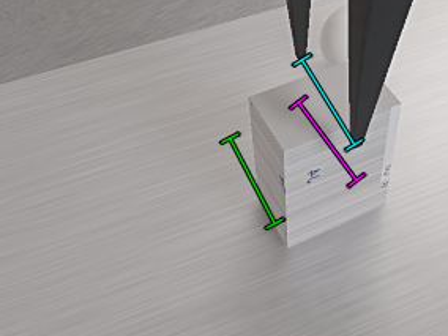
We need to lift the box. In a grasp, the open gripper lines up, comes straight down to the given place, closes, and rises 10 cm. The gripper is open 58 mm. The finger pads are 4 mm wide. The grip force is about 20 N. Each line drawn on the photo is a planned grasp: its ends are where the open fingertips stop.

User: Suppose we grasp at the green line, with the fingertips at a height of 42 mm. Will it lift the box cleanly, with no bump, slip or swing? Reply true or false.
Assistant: false
